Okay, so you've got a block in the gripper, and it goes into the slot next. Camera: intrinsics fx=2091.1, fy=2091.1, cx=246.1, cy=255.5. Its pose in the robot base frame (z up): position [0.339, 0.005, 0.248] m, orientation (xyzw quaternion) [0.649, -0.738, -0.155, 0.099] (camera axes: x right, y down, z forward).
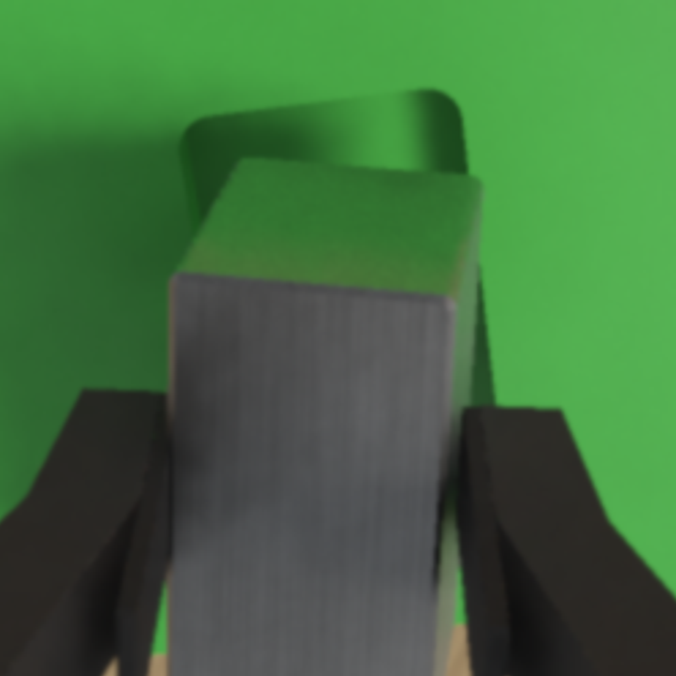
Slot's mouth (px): [350, 350]
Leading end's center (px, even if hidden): [349, 398]
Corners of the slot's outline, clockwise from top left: [173, 120], [458, 83], [515, 563], [252, 590]
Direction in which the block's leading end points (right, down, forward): [0.18, -0.36, 0.92]
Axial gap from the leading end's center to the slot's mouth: 11 mm
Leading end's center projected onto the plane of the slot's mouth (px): [350, 357]

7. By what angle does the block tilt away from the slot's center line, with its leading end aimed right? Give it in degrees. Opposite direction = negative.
+7

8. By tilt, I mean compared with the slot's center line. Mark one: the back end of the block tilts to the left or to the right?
left

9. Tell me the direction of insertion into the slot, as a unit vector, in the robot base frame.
[0.00, 0.00, -1.00]

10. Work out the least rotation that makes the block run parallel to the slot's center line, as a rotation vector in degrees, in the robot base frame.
[7, 0, 0]

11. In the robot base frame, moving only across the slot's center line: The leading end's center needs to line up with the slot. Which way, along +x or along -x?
+x

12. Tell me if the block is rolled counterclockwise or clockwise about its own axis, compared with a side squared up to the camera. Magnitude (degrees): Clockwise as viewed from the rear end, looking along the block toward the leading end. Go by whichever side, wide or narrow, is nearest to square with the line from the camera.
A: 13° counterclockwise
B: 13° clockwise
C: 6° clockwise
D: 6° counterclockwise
A

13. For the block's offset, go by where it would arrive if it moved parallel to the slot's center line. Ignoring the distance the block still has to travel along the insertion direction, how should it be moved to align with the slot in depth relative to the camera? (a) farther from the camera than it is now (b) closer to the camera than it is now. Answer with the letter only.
b

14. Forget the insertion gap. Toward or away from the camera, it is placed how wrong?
Too far away from the camera

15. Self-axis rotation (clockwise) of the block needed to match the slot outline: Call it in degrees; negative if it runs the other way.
-10

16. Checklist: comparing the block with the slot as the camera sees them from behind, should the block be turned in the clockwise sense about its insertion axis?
No
